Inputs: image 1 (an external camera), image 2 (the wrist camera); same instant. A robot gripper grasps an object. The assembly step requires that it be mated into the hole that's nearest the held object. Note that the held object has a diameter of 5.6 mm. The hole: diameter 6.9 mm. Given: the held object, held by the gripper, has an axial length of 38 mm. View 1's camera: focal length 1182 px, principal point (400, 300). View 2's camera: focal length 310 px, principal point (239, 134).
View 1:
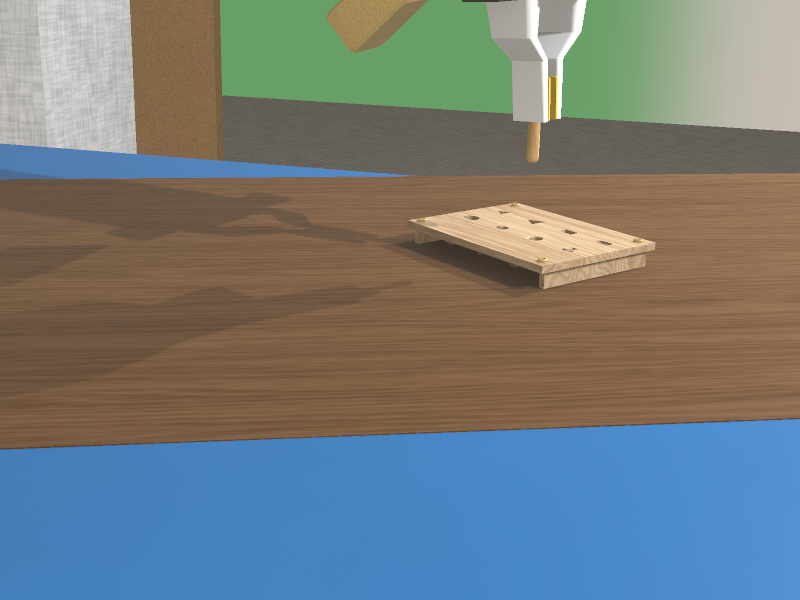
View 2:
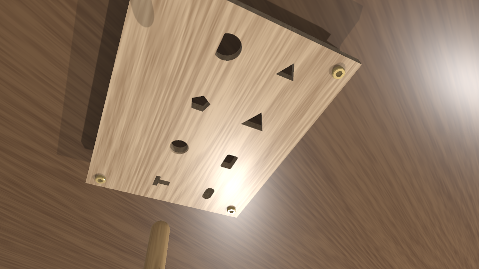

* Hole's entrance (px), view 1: (535, 238)
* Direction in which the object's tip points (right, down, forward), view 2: [-0.05, -0.67, 0.74]
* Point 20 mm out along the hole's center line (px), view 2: (173, 187)
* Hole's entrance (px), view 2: (178, 147)
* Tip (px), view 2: (161, 222)

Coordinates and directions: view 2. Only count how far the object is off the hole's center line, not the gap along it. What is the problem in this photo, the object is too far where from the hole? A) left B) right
A

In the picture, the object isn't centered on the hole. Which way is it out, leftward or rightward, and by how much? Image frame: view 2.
Leftward, 2 mm

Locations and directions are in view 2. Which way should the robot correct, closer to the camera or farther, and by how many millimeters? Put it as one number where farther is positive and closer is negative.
+3 mm

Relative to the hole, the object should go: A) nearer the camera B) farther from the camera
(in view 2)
B
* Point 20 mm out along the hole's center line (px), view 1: (537, 196)
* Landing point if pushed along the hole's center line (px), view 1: (527, 238)
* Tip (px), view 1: (532, 163)
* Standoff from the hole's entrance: 35 mm
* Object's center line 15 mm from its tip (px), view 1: (534, 130)
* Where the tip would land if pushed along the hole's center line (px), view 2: (174, 141)
